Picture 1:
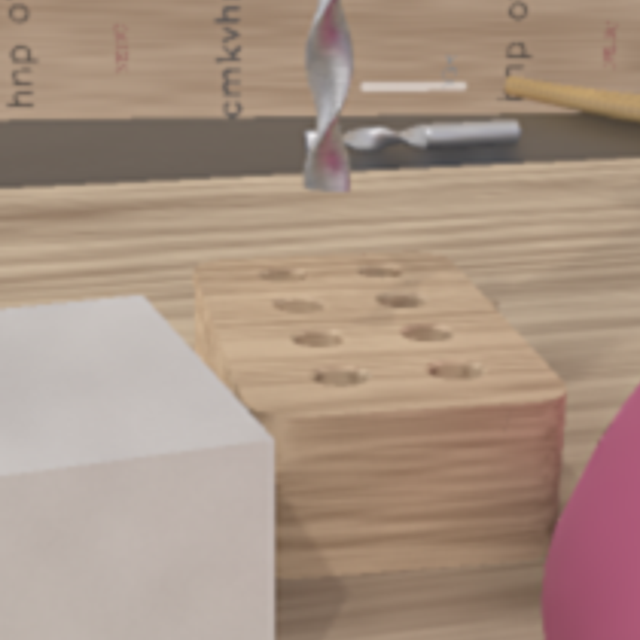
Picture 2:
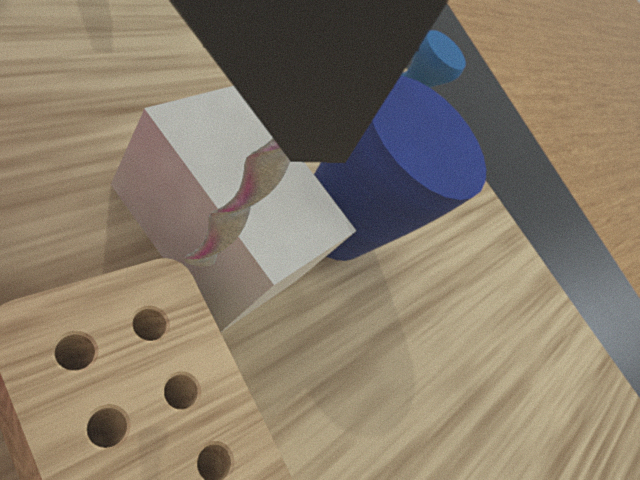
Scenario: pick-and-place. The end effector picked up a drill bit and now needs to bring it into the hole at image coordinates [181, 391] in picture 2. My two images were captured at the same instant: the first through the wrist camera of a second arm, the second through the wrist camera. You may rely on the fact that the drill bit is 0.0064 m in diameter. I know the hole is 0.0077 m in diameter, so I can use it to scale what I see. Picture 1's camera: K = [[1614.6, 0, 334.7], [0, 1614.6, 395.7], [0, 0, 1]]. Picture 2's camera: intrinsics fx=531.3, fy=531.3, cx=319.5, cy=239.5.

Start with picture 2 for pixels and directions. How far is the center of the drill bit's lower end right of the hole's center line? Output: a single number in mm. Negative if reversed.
-8.4
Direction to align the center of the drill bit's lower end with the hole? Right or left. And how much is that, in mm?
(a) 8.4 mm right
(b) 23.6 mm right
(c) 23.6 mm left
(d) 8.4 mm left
a
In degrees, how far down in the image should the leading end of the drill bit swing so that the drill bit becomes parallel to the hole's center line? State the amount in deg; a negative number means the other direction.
-2
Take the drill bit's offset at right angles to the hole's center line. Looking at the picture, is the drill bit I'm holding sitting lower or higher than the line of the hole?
higher
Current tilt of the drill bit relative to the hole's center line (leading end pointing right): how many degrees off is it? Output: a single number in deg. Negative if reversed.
1
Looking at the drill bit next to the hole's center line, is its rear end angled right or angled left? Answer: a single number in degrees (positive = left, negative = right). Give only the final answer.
1
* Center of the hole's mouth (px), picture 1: [318, 337]
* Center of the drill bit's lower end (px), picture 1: [326, 188]
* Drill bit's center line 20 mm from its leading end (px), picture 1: [329, 37]
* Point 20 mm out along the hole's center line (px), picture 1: [320, 207]
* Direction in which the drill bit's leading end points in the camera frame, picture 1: [-0.02, 0.92, 0.40]
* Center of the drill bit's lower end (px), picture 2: [199, 260]
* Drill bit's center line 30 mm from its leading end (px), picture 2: [266, 165]
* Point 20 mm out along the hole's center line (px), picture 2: [216, 363]
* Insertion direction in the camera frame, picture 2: [-0.52, 0.47, 0.71]
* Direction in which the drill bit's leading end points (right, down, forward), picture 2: [-0.50, 0.51, 0.70]
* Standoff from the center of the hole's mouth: 27.3 mm
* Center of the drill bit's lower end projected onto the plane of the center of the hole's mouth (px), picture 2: [156, 312]
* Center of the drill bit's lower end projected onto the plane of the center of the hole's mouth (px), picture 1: [324, 381]
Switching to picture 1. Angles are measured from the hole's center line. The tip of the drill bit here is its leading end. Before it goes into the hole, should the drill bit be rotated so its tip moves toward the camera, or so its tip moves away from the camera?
It should be rotated so its tip moves toward the camera.
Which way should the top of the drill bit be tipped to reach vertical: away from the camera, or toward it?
away
